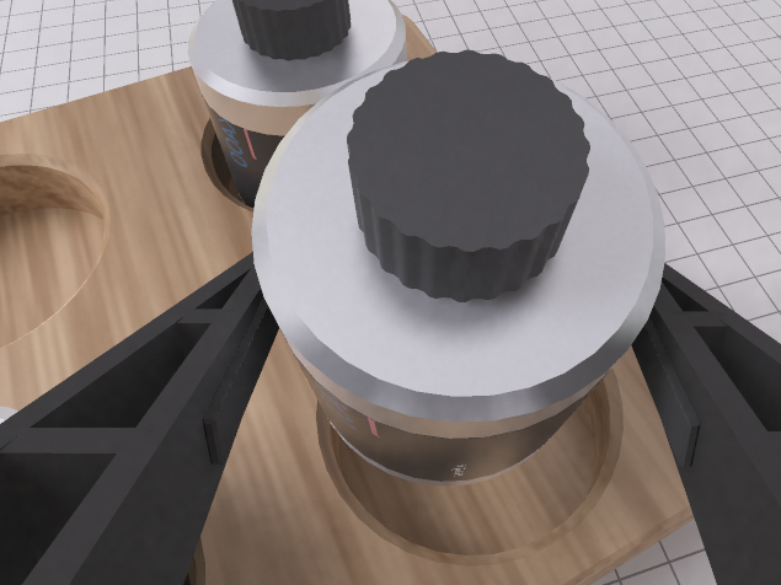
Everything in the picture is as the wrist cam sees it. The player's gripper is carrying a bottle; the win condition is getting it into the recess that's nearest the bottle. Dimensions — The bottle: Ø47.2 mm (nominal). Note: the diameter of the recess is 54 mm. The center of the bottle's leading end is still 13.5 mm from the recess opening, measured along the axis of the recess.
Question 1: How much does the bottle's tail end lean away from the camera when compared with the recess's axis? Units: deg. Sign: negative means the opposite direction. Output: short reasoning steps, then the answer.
Bottom at (445, 346)
50 mm back along its center line: (461, 207)
If it were straight, that would be at (447, 151)
The difference has a component of 51.3 px towards the camera
At about 6.44 px/mm, that's 51.3 / 6.44 = 8.0 mm
Its tail end leans asin(8.0 / 50) = 9° that way, so its bottom points away from the camera
=> -9
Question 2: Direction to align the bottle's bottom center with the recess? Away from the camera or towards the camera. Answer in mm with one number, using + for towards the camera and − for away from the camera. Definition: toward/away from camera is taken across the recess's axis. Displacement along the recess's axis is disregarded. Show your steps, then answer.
Bottom at (445, 346), recess at (469, 397)
Gap along the axis ≈ 13.5 mm
Pushed straight in, it lands at (445, 378)
Its miss has a component of 17.9 px away from the camera
Scale that way ≈ 4.91 px/mm
Offset = 17.9 / 4.91 = 3.6 mm
=> 3.6
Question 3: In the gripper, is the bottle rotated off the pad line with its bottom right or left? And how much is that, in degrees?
left, 2°
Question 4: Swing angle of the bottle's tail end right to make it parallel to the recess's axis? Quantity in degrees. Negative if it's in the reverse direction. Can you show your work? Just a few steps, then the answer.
Bottom at (445, 346)
50 mm back along its center line: (461, 207)
If it were straight, that would be at (447, 151)
The difference has a component of 17.2 px right
At about 8.59 px/mm, that's 17.2 / 8.59 = 2.0 mm
Its tail end leans asin(2.0 / 50) = 2° that way, so its bottom points left
=> -2
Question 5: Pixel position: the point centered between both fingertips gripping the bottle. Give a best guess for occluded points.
(452, 267)
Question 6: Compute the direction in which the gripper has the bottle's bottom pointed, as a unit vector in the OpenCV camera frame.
[-0.05, 0.48, 0.87]
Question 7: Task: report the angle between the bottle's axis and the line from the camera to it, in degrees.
18°
